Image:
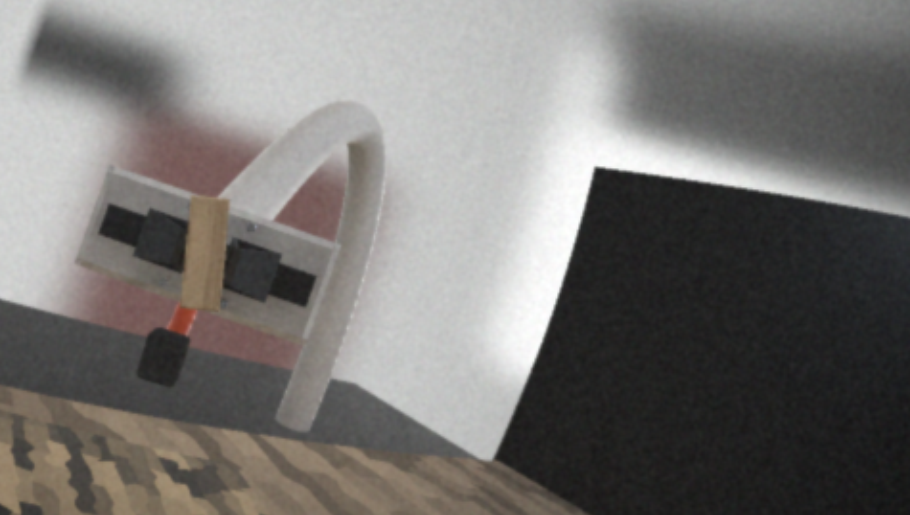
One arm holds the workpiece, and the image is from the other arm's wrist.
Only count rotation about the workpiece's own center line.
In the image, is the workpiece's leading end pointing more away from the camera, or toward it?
Toward
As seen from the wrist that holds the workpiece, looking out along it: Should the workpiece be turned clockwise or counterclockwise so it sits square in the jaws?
Counterclockwise
